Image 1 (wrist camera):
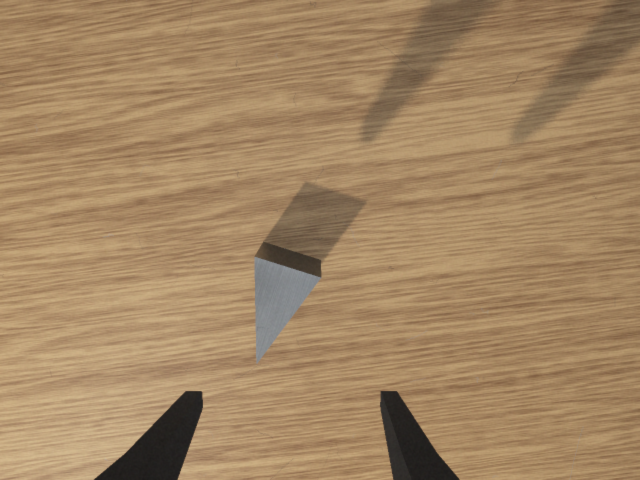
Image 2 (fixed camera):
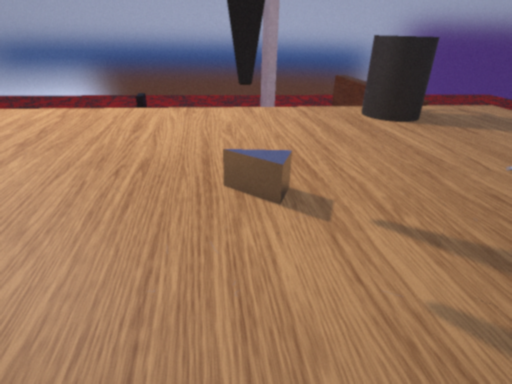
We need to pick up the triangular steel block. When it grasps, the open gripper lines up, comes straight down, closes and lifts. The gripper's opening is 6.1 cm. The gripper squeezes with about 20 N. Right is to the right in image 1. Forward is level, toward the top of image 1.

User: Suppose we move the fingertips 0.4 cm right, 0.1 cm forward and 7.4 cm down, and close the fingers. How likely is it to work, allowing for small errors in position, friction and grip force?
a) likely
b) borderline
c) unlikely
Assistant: a

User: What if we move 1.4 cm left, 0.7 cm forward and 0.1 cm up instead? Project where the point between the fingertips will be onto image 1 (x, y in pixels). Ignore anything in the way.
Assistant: (250, 381)

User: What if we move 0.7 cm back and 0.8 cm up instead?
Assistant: (290, 430)

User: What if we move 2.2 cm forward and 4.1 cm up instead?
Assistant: (279, 415)

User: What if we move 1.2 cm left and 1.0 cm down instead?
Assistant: (260, 383)

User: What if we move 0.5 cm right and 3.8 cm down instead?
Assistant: (308, 347)

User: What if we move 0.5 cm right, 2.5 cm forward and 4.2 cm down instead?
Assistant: (308, 288)

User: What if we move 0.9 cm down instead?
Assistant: (293, 384)
